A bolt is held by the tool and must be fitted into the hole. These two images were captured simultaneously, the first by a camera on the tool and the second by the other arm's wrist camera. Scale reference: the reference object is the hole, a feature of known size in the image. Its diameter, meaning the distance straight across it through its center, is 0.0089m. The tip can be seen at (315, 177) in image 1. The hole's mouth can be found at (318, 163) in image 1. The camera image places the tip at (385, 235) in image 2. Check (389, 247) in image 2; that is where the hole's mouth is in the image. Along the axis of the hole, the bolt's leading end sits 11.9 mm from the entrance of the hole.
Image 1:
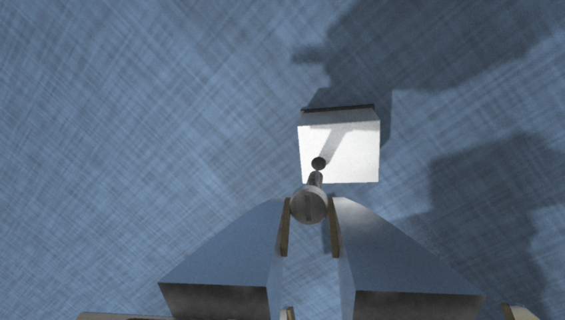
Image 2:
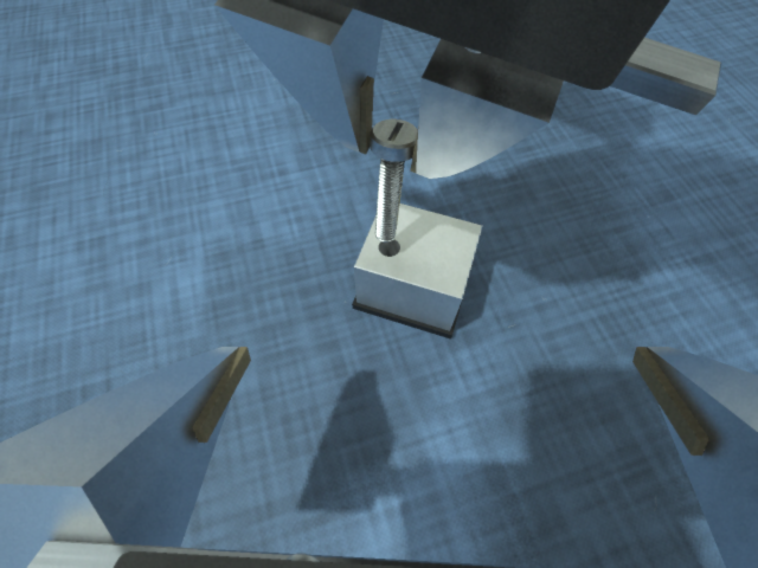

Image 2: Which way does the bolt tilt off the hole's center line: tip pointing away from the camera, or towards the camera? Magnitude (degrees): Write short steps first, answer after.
If it were straight, the bolt would be seen about 35° from end-on
It's seen about 45° from end-on
Its tail end leans 45 - 35 = 10° away from the camera, so its tip points towards the camera
=> towards, 10°

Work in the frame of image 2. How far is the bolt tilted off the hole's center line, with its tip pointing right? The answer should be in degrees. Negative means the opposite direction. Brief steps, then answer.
Tip at (385, 235)
30 mm back along its center line: (391, 169)
If it were straight, that would be at (387, 180)
The difference has a component of 3.9 px right
At about 3.12 px/mm, that's 3.9 / 3.12 = 1.2 mm
Its tail end leans asin(1.2 / 30) = 2° that way, so its tip points left
=> -2

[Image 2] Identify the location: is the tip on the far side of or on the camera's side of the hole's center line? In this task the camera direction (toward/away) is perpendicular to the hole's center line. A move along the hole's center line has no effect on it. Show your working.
Image 2: tip at (385, 235), hole at (389, 247)
Image 1: tip at (315, 177), hole at (318, 163)
Let g be the gap along the axis, d the offset away from image 2's camera, and s the offset to the right in image 2
s ≈ -1.8 mm
In image 2 it looks 4.6 mm out along the axis: 0.55 g + 0.84 d + 0.01 s = 4.6
In image 1 it looks 7.4 mm out along the axis: 0.4 g - 0.83 d - 0.38 s = 7.4
Solving: g = 12.0 mm, d = -2.3 mm
=> camera's side
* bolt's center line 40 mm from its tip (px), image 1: (308, 204)
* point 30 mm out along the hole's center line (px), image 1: (316, 188)
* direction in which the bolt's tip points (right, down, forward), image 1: [0.21, -0.21, 0.95]
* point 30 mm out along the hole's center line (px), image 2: (392, 199)
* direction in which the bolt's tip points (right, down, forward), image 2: [-0.06, 0.62, 0.78]
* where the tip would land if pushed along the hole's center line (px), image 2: (384, 252)
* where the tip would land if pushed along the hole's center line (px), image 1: (317, 168)

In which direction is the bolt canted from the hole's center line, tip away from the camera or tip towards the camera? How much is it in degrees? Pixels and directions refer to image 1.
away, 10°
